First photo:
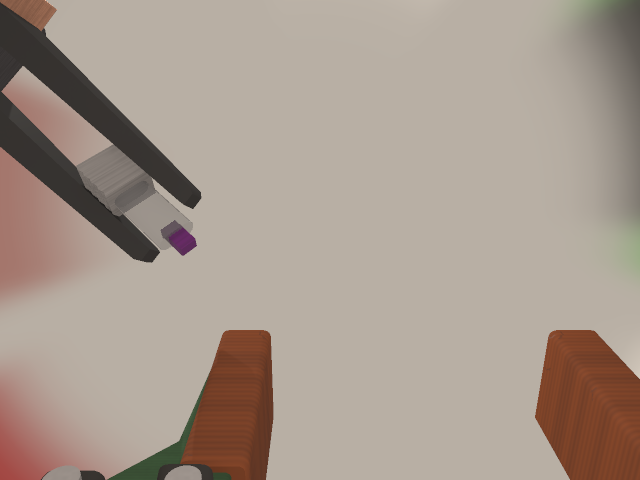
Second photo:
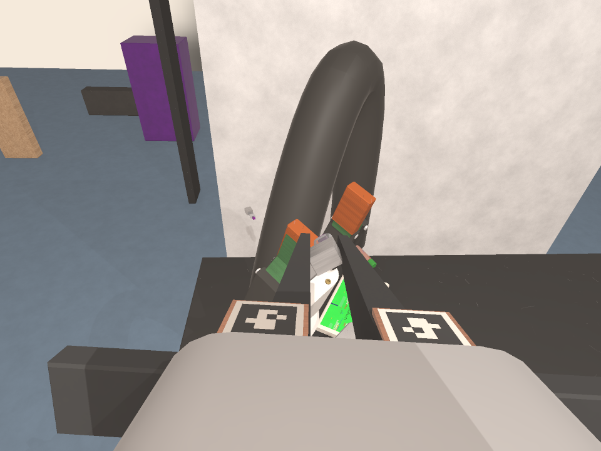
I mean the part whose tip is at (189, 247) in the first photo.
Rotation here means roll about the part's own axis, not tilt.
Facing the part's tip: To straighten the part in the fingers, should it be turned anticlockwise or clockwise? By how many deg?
Anticlockwise, 32°
